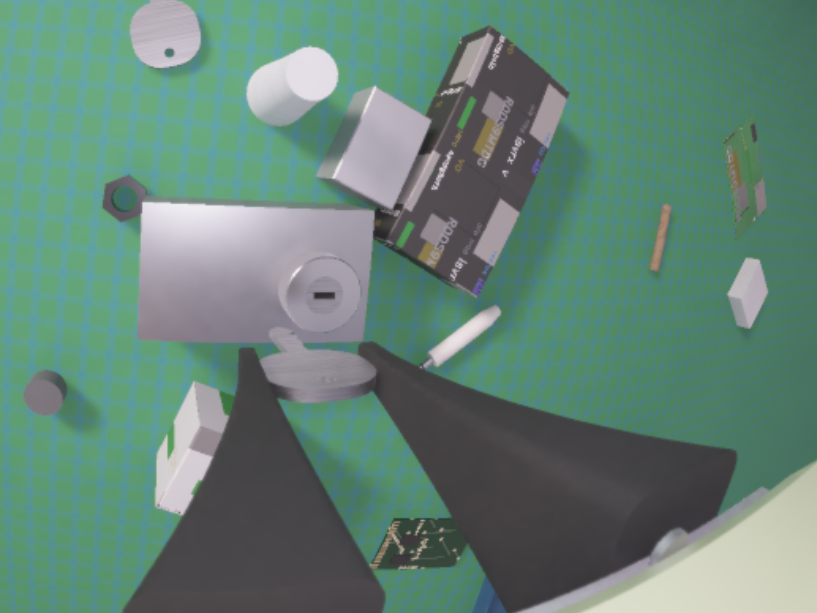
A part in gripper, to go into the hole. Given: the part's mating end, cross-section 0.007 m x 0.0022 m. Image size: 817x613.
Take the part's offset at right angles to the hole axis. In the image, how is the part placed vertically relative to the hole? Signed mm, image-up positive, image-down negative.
-9 mm
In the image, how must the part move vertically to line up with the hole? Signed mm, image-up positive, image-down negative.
+9 mm
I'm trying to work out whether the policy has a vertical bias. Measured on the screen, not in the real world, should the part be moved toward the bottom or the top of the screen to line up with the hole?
Top
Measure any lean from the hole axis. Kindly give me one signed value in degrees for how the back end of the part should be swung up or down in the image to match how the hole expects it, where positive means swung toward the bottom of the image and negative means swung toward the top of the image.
+2°
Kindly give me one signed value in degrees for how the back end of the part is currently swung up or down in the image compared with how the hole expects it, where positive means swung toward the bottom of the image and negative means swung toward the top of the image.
-2°
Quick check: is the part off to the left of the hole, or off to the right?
It's off to the left.
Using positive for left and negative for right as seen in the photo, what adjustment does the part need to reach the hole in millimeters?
-17 mm
